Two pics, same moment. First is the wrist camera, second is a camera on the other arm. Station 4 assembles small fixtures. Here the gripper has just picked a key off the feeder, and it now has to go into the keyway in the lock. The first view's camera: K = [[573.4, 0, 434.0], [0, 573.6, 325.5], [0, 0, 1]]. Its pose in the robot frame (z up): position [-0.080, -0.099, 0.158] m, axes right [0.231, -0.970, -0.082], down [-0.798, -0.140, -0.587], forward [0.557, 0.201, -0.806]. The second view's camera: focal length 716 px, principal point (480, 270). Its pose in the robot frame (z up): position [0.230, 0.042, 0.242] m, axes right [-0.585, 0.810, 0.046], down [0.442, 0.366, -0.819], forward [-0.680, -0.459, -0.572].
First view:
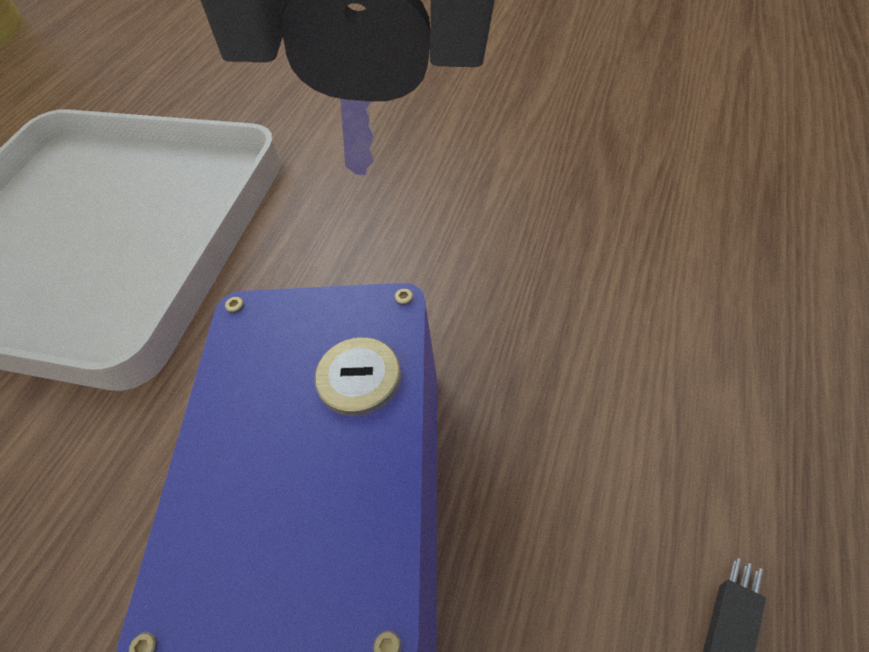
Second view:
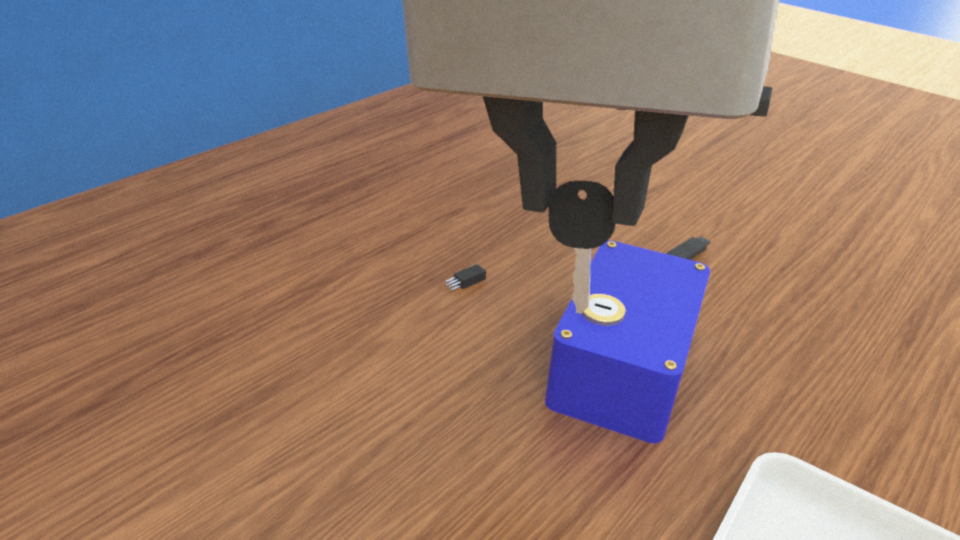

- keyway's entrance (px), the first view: (356, 371)
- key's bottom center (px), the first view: (361, 171)
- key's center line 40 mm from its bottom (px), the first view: (357, 39)
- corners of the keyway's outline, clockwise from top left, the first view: (340, 368), (373, 366), (372, 375), (339, 376)
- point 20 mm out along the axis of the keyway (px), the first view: (338, 321)
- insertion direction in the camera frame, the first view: [0.08, 0.59, 0.81]
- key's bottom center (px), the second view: (579, 312)
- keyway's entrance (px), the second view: (603, 306)
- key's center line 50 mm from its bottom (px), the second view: (582, 185)
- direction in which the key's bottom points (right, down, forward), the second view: [0.01, 0.96, 0.27]
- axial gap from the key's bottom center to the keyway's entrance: 25.1 mm
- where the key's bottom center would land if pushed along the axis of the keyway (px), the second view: (571, 360)
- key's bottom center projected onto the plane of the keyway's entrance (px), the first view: (378, 244)

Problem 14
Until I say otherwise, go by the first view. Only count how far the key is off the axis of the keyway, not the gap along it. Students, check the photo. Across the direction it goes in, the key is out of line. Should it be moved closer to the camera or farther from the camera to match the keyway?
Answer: Closer

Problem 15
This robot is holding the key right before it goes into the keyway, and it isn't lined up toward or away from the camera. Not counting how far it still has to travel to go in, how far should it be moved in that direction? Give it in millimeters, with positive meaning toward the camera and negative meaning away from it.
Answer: +38.7 mm

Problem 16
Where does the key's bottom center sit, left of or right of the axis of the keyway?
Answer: right

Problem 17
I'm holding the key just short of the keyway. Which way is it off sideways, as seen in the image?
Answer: Right.

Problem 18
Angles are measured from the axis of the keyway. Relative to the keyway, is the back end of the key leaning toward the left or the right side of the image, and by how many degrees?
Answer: Toward the right side, 5 degrees

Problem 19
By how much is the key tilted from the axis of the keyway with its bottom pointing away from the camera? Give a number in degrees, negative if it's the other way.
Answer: 19

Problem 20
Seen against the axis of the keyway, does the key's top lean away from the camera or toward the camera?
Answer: toward

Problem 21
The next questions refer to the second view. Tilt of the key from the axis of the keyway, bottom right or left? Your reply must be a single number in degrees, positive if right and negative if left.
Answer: 8

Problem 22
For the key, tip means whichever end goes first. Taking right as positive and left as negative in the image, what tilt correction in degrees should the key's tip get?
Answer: -8°
